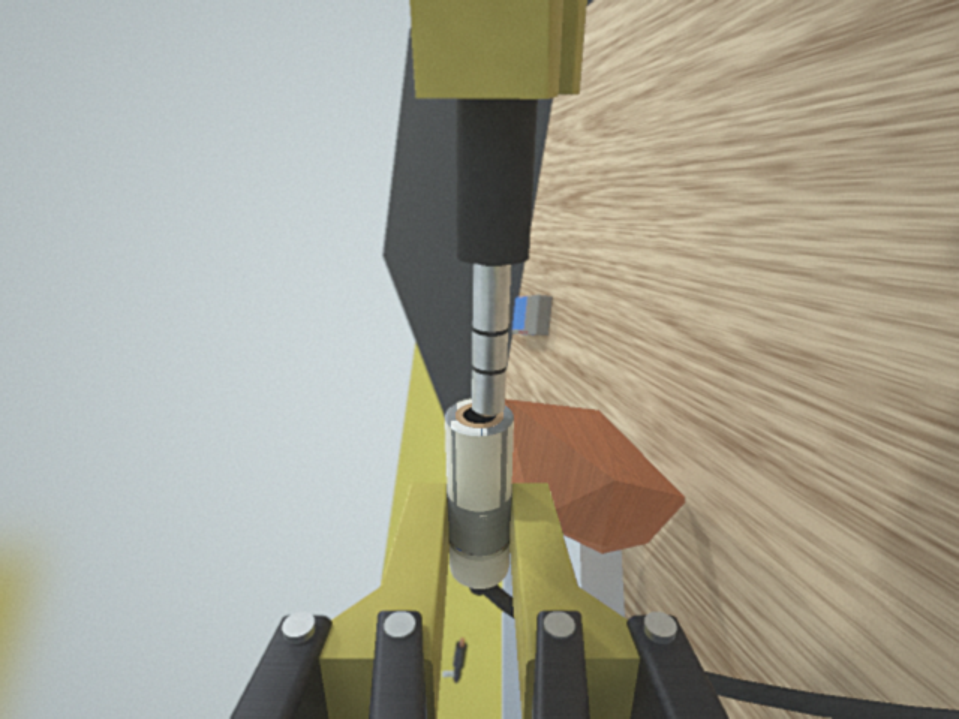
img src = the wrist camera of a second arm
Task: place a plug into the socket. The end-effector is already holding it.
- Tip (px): (488, 411)
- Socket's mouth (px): (479, 415)
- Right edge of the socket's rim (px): (496, 415)
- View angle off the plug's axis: 61.5°
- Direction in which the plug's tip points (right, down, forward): [-0.02, 0.92, 0.39]
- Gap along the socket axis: 2.7 mm
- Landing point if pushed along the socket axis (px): (488, 422)
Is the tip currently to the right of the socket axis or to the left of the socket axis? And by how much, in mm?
1.7 mm right
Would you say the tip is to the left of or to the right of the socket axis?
Right
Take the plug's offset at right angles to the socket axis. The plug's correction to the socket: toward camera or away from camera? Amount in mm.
Away from camera, 2.8 mm.
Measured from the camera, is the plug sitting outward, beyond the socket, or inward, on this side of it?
Inward
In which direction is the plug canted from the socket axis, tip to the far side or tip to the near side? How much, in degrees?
3.1° to the near side
